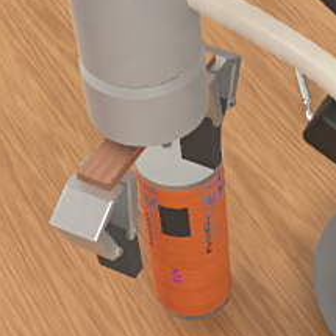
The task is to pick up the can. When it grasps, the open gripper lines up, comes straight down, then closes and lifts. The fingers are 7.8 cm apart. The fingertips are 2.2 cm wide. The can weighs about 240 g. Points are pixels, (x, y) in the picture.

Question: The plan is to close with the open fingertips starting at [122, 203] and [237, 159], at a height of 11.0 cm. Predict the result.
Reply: It's held firmly, and lifts cleanly.
